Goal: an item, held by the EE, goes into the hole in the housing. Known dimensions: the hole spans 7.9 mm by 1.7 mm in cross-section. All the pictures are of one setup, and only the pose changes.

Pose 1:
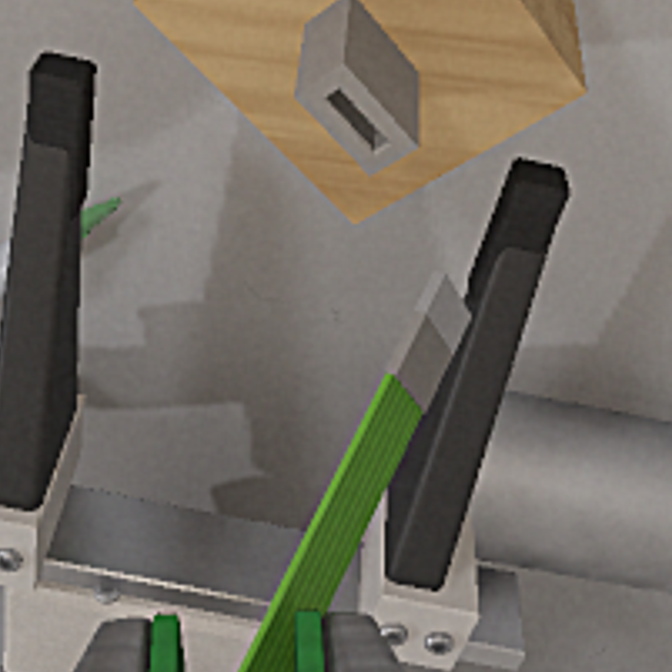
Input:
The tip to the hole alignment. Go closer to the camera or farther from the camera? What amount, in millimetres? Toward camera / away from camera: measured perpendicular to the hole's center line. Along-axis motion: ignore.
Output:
Closer, 1.4 mm

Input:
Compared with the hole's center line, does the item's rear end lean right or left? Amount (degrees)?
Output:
Left, 23 deg
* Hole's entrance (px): [357, 122]
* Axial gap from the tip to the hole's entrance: 22.2 mm

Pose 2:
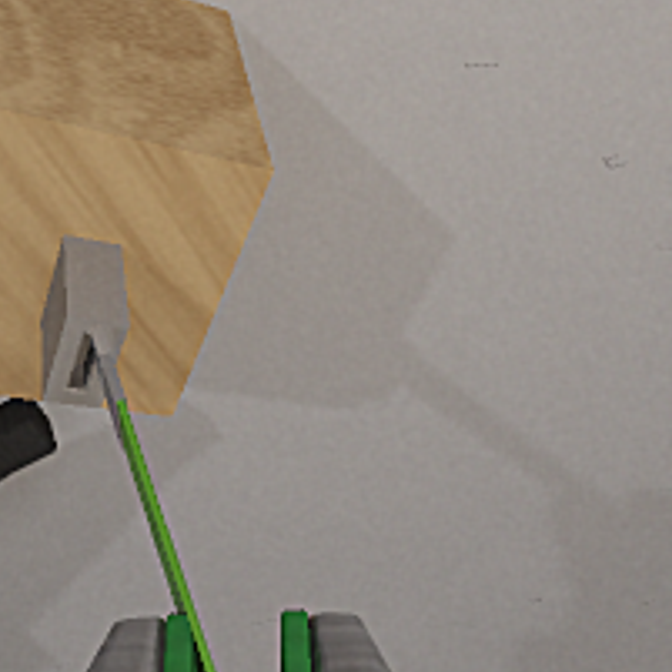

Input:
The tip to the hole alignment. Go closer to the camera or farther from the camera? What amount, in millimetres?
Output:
Farther, 3.5 mm

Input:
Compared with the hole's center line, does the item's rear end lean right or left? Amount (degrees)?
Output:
Right, 10 deg
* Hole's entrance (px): [84, 364]
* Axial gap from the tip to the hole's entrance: 1.8 mm

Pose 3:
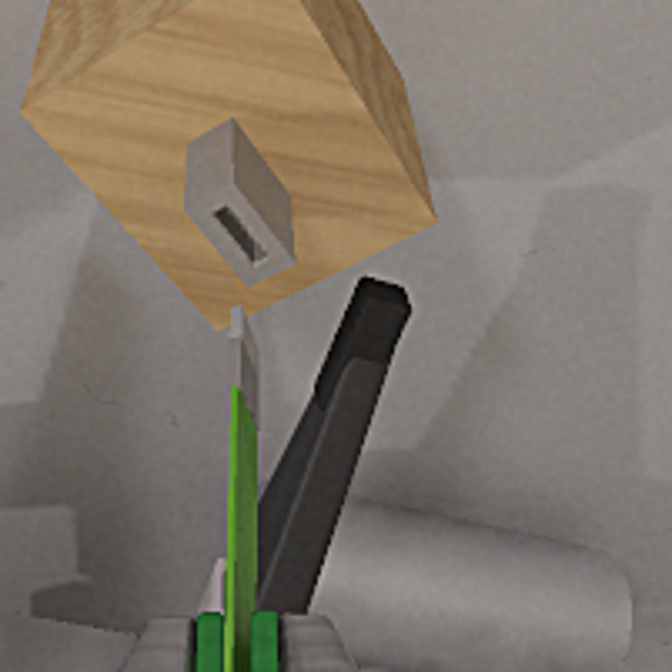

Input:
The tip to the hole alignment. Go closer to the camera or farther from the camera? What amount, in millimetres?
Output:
Closer, 2.1 mm

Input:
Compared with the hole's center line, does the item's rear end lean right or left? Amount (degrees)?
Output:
Left, 1 deg
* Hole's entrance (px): [241, 237]
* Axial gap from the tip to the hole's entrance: 12.7 mm

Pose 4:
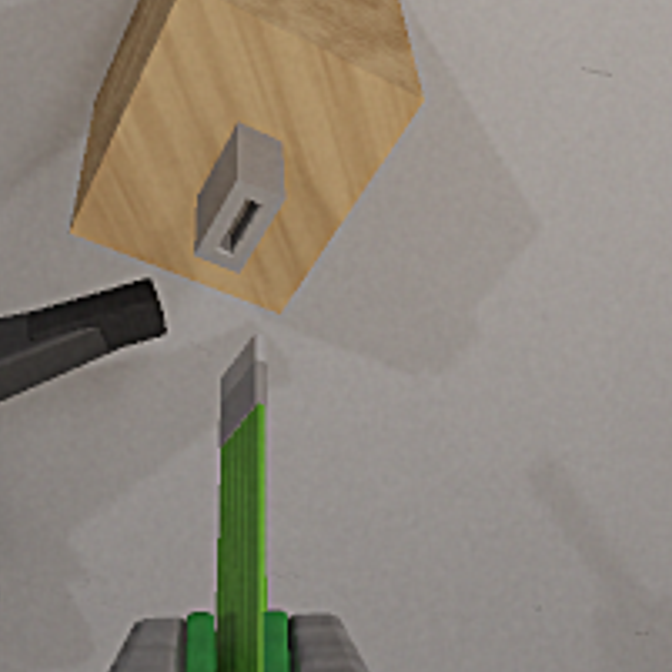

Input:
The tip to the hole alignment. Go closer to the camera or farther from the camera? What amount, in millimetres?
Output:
Farther, 1.6 mm

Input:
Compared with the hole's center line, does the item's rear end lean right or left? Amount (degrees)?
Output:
Left, 1 deg
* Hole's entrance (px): [238, 228]
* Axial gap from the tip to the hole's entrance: 24.7 mm
